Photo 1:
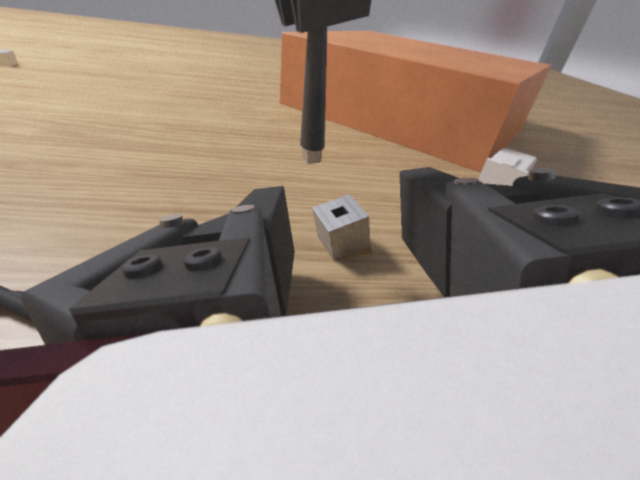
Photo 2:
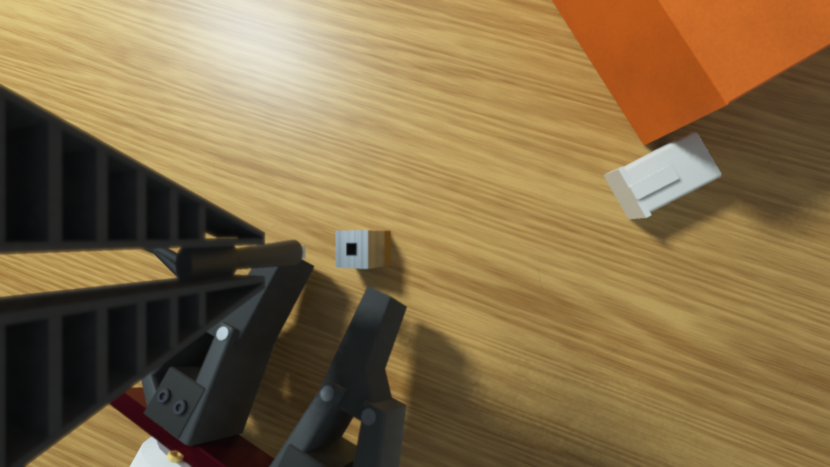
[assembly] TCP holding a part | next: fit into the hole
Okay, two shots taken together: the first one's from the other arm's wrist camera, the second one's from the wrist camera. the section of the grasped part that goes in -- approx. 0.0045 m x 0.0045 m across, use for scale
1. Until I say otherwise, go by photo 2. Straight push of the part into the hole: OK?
No. Tilt the part's tail end 12° farther from the camera, pivoting on its tip. Move the part 6.9 mm closer to the camera. Then push it straight in.
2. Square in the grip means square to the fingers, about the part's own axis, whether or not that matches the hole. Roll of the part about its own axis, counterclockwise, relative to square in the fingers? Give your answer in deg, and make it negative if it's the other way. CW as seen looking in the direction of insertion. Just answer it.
0
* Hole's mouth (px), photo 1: [339, 211]
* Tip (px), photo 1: [311, 160]
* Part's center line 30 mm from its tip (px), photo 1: [316, 46]
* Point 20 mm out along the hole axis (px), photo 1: [333, 161]
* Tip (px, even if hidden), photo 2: [300, 251]
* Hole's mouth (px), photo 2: [351, 249]
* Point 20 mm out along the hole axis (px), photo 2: [320, 251]
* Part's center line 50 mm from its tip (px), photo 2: [192, 263]
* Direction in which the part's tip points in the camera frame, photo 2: [0.18, -0.01, 0.98]
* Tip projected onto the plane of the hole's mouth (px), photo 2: [336, 249]
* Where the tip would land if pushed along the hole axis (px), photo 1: [321, 218]
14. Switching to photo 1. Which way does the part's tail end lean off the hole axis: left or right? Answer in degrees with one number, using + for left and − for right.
-11
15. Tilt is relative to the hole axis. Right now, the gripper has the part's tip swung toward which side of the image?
Left
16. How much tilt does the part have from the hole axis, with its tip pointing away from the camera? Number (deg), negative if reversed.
-3
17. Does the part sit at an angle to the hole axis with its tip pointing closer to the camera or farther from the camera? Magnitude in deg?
Closer, 3°
